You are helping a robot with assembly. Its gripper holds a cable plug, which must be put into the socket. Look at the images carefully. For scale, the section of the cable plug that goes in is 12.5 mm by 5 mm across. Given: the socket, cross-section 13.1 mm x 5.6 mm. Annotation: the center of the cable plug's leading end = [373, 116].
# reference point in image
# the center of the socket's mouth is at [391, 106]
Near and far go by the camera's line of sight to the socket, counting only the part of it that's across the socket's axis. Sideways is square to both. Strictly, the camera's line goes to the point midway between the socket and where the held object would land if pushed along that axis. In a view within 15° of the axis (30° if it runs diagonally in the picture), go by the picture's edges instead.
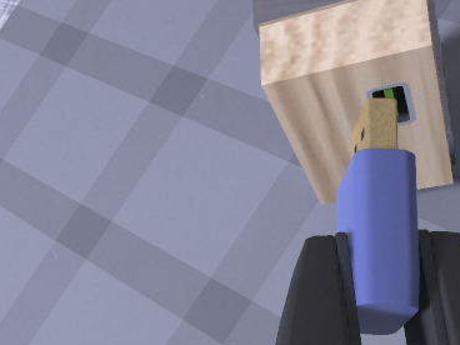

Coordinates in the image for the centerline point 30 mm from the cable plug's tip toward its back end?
[375, 272]
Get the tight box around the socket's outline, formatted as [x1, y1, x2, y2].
[371, 84, 410, 126]
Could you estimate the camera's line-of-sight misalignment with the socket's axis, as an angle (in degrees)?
57.6°
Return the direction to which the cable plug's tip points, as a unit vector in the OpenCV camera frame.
[0.10, -0.95, 0.31]
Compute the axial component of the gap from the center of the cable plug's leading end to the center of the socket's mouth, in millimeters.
8.8 mm
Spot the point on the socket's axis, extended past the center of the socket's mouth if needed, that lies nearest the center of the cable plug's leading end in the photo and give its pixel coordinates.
[395, 146]
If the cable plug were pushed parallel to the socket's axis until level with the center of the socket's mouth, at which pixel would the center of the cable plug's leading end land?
[369, 75]
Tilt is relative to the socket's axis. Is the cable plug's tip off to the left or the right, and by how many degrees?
The right, 3.2°
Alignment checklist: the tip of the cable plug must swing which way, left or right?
left
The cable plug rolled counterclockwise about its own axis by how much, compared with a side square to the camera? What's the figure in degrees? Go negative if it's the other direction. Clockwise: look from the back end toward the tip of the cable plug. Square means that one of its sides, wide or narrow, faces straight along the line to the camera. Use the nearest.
-14.2
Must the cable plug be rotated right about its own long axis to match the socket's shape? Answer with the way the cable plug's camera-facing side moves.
no
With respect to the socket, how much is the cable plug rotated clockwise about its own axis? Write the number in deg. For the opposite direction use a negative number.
22.1
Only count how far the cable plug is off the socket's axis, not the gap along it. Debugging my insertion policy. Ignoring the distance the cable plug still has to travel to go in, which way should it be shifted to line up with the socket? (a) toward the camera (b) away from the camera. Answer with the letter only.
b
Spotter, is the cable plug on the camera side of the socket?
Yes
